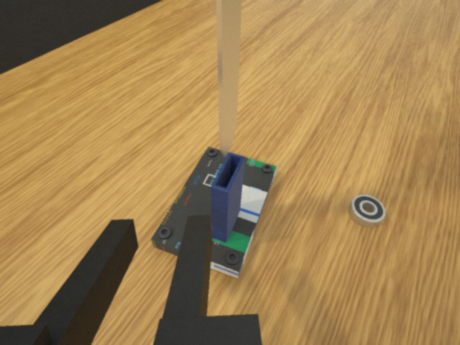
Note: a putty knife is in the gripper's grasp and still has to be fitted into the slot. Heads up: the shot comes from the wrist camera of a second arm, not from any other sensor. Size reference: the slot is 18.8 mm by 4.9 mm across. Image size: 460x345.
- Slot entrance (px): [228, 170]
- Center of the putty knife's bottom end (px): [228, 150]
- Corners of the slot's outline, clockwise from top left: [231, 154], [241, 157], [226, 188], [215, 184]
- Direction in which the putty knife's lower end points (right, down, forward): [-0.01, 0.65, 0.76]
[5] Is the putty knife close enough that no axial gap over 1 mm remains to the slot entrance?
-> No
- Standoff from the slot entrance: 8.1 mm
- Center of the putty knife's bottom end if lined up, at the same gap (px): [229, 157]
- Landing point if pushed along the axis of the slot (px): [227, 163]
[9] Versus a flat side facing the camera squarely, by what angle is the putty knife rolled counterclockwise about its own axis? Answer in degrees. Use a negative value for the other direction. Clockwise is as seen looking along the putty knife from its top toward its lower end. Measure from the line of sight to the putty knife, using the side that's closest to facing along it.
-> -21
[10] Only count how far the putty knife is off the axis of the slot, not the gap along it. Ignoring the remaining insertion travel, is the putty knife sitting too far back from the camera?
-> Yes.
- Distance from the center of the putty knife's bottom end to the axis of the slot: 4.2 mm
